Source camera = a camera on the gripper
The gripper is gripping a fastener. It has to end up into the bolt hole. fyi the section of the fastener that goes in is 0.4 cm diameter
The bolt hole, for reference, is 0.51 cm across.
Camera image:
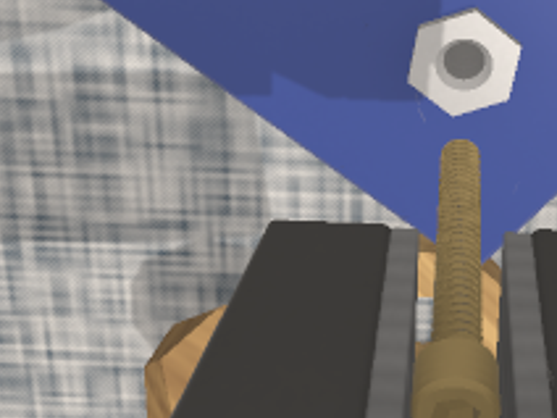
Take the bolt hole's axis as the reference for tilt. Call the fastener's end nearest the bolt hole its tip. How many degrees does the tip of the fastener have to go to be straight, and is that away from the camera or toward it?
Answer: 3.1°, away from the camera
